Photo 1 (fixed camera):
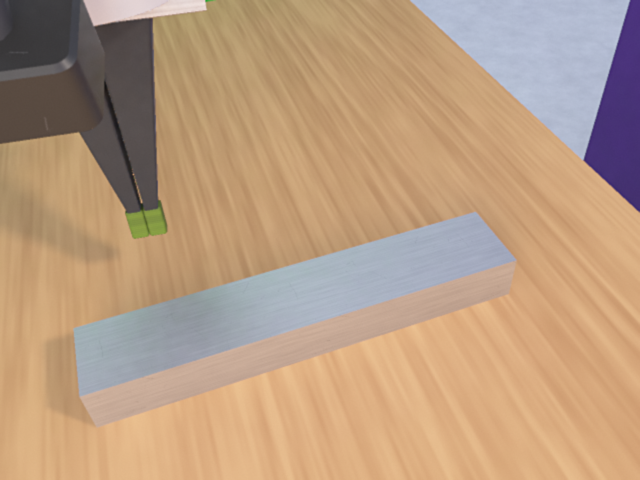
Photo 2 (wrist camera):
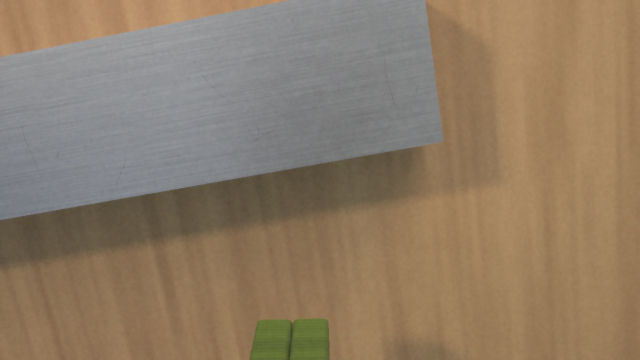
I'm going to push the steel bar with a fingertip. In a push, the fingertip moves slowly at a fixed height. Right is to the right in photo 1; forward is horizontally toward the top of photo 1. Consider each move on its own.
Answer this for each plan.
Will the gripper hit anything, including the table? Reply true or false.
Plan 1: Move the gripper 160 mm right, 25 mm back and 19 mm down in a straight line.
true
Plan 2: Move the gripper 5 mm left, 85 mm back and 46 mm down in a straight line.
true
